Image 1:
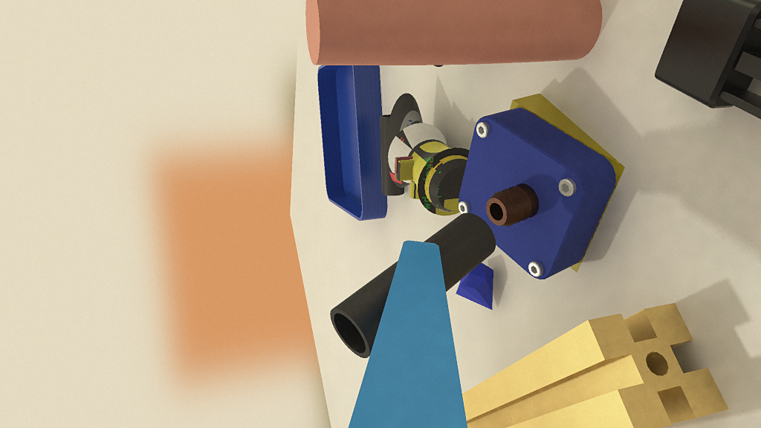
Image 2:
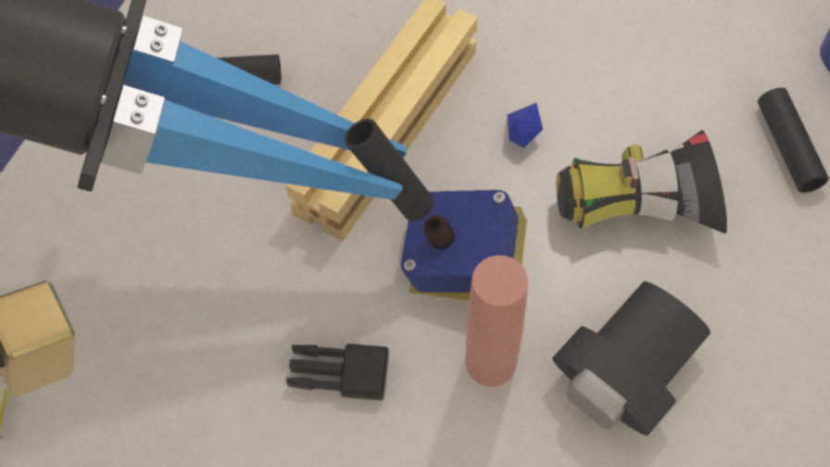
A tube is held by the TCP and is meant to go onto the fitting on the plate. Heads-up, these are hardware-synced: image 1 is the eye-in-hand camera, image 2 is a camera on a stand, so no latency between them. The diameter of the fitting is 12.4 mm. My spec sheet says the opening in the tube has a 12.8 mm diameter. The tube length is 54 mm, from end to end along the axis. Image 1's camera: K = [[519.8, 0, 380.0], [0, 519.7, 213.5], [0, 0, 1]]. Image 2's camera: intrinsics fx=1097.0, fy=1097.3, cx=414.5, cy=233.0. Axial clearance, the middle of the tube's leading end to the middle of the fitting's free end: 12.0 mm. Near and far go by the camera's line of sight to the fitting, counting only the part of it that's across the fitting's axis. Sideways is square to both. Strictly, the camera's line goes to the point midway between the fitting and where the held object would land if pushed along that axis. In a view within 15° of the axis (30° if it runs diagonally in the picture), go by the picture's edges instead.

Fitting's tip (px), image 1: x=496, y=211
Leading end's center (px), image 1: x=475, y=234
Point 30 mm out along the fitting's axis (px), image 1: x=425, y=238
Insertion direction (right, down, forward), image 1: [0.83, -0.28, 0.48]
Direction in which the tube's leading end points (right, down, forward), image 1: [0.72, -0.47, 0.51]
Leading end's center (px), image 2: x=418, y=207
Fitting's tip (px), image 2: x=434, y=224
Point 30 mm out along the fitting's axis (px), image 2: x=414, y=191
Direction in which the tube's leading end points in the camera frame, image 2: [0.46, 0.56, 0.69]
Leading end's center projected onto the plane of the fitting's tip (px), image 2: x=426, y=220
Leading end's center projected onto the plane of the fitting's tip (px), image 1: x=502, y=223
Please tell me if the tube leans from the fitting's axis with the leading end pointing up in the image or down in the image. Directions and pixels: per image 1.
Up
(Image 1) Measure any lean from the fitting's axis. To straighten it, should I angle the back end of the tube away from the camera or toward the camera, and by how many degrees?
Away from the camera, 2 degrees
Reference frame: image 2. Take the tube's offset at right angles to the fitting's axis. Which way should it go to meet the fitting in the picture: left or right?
Right
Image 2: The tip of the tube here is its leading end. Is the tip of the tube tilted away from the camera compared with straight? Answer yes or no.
no
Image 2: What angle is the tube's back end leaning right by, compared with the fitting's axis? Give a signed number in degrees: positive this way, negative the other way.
-5
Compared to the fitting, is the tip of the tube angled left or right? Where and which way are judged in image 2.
Right.
